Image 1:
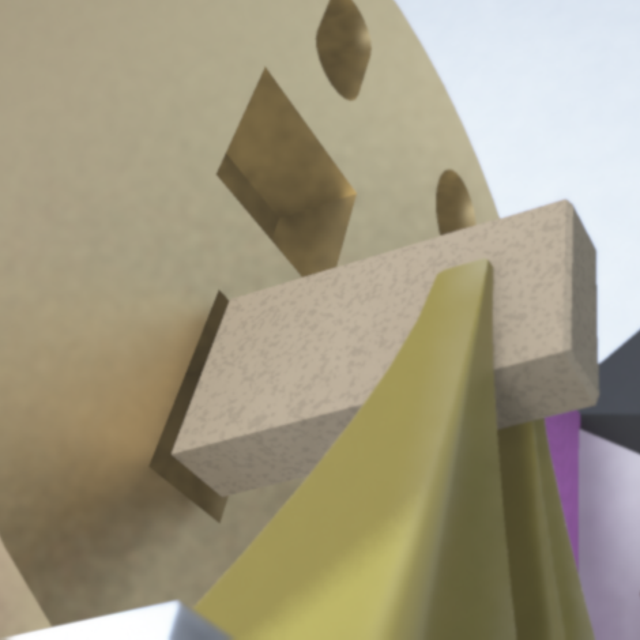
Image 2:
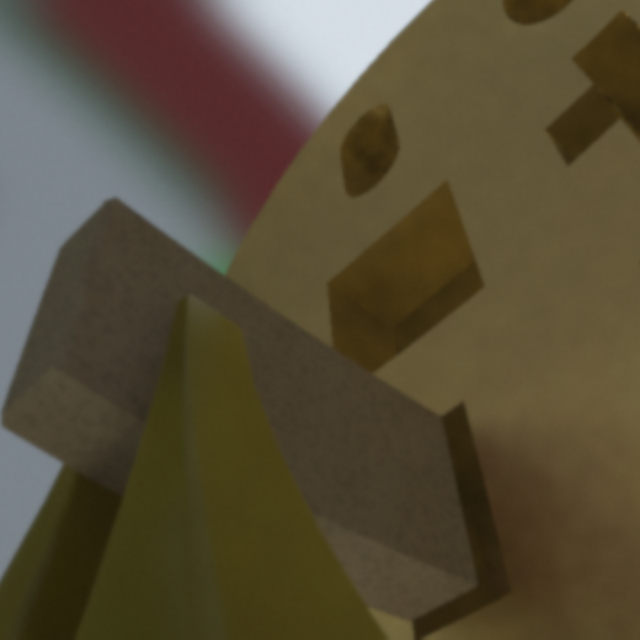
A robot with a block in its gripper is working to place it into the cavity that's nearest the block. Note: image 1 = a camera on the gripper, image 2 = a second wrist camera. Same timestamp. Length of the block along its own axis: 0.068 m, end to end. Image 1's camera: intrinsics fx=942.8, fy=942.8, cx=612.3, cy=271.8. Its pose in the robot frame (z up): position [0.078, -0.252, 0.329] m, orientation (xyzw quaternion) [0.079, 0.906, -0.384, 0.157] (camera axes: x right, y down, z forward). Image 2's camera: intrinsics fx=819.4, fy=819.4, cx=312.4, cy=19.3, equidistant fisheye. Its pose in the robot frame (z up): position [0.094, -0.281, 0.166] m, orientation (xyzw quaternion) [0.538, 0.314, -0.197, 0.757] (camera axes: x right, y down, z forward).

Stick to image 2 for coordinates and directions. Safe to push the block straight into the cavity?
Yes. It's lined up and straight, so push it straight in.
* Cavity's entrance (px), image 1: (219, 400)
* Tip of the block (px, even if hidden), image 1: (222, 394)
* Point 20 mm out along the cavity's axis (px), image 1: (318, 373)
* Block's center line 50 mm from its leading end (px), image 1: (483, 322)
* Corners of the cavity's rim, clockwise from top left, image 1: (218, 289), (275, 349), (219, 523), (148, 466)
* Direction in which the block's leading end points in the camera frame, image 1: [-0.94, 0.26, 0.22]
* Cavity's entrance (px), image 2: (442, 515)
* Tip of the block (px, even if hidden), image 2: (430, 516)
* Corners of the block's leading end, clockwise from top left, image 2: (392, 458), (441, 425), (476, 584), (416, 615)
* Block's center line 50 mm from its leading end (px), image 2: (170, 372)
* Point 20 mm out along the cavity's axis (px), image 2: (351, 469)
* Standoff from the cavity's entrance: 1.4 mm
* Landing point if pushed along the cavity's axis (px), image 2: (436, 518)
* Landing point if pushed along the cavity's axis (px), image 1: (215, 396)
